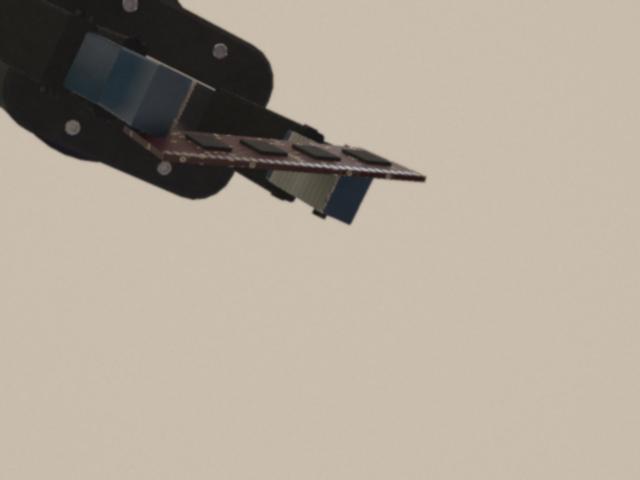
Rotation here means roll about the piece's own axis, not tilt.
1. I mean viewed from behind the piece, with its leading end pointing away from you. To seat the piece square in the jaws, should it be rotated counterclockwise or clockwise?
counterclockwise

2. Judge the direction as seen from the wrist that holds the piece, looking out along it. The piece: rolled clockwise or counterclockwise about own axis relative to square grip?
clockwise
